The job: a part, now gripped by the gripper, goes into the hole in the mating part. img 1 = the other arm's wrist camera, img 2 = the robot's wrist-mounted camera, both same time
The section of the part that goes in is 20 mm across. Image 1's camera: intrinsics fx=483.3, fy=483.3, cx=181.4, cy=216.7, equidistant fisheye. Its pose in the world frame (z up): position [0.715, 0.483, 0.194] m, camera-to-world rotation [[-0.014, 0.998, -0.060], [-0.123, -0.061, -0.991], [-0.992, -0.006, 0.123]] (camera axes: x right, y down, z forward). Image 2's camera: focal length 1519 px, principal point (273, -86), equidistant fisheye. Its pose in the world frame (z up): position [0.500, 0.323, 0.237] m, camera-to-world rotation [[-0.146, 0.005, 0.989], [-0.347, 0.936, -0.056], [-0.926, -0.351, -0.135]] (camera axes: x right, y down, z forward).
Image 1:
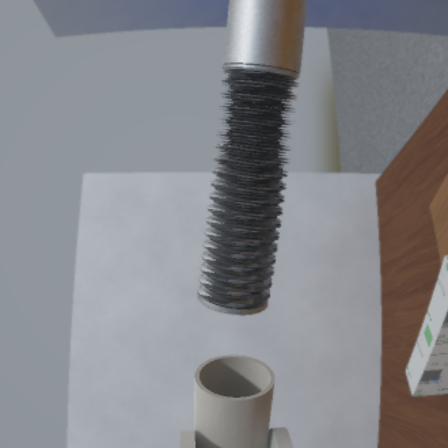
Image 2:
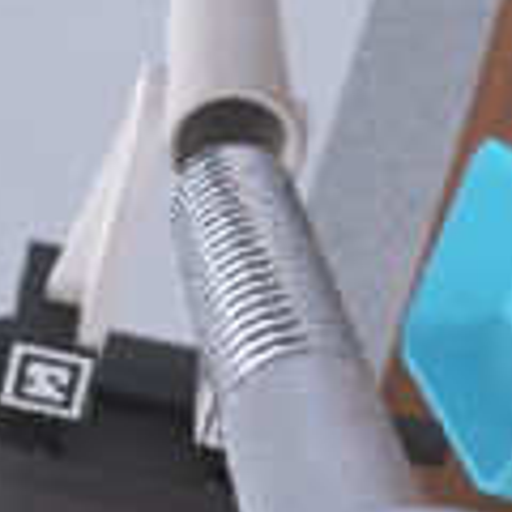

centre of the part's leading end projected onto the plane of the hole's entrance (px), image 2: (228, 134)
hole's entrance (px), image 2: (232, 151)
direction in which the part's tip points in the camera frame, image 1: [-0.10, 0.97, 0.21]
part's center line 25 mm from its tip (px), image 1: (245, 210)
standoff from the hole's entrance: 22.3 mm
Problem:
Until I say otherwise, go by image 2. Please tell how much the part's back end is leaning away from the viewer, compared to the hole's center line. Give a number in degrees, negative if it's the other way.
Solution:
-2
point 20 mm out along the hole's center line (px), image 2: (235, 209)
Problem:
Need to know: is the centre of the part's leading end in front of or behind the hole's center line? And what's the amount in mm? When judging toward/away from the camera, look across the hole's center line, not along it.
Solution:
3.2 mm in front
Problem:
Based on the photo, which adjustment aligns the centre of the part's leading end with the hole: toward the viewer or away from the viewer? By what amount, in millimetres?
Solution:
3.2 mm away
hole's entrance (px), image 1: (234, 376)
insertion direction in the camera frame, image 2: [-0.05, -0.32, 0.95]
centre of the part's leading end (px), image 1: (232, 301)
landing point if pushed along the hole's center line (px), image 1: (229, 370)
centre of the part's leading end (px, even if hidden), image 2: (231, 198)
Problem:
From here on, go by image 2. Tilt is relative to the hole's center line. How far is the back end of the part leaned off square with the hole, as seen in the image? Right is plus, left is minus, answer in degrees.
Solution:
7°
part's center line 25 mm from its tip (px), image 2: (256, 278)
